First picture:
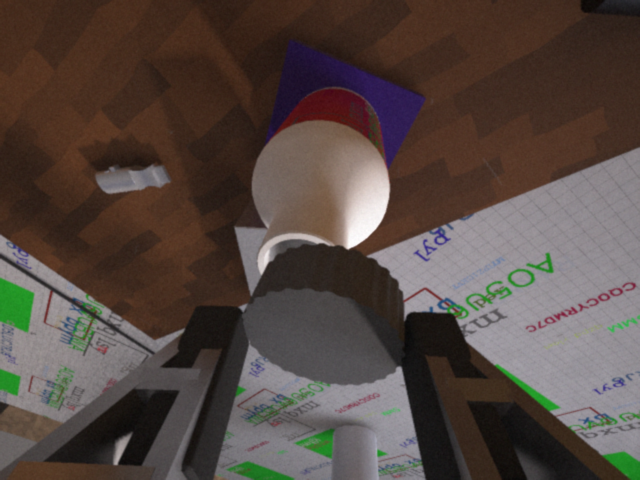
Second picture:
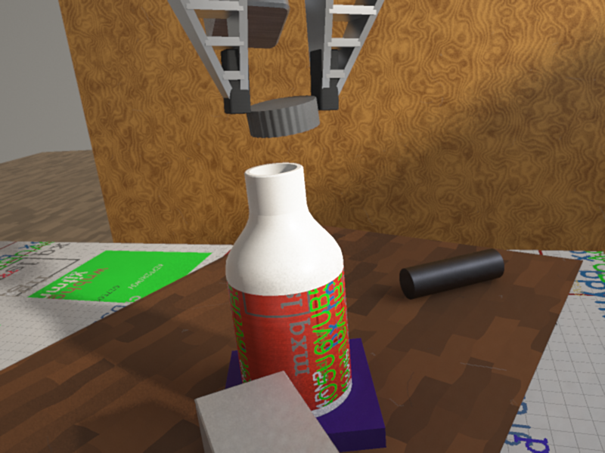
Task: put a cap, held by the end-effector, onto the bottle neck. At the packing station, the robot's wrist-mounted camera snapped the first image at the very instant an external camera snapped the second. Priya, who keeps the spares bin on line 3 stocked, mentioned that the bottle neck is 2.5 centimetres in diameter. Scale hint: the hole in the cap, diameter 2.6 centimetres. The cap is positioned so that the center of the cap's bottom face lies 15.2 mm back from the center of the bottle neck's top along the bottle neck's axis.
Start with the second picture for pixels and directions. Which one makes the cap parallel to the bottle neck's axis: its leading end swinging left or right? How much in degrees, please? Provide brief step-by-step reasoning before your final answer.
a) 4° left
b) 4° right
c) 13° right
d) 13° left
Leading end at (285, 128)
10 mm back along its center line: (281, 105)
If it were straight, that would be at (282, 105)
The difference has a component of 1.6 px left
At about 2.35 px/mm, that's 1.6 / 2.35 = 0.7 mm
Its back end leans asin(0.7 / 10) = 4° that way, so its leading end points right
=> a
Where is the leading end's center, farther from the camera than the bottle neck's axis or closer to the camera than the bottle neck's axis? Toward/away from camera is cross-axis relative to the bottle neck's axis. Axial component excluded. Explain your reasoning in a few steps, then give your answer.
The second picture: leading end at (285, 128), bottle neck at (273, 169)
The first picture: leading end at (330, 298), bottle neck at (300, 269)
Let g be the gap along the axis, d the offset away from the second picture's camera, and s the offset to the right in the second picture
s ≈ 6.8 mm
In the second picture it looks 16.7 mm out along the axis: 0.98 g + 0.2 d = 16.7
In the first picture it looks 4.6 mm out along the axis: 0.69 g - 0.72 d + 0.07 s = 4.6
Solving: g = 15.2 mm, d = 8.9 mm
=> farther
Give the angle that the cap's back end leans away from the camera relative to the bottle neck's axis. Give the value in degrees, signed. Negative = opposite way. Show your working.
If it were straight, the cap would be seen about 83° from end-on
It's seen about 79° from end-on
Its back end leans 83 - 79 = 4° closer to the camera, so its leading end points farther from the camera
=> -4
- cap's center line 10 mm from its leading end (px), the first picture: (320, 339)
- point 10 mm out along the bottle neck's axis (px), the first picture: (293, 296)
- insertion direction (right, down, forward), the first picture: [0.12, -0.60, 0.79]
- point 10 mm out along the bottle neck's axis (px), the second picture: (270, 145)
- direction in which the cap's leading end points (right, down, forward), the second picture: [0.16, 0.91, 0.38]
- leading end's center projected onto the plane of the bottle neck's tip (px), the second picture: (288, 163)
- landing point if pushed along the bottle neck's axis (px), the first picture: (335, 253)
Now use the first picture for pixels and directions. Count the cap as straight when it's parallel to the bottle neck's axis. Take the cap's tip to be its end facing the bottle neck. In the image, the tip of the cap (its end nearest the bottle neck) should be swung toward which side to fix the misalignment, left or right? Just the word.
left
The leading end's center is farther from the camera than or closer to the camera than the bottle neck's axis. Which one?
closer
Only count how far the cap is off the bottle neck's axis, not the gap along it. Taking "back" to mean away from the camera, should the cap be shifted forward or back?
back
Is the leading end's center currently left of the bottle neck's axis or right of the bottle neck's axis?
right
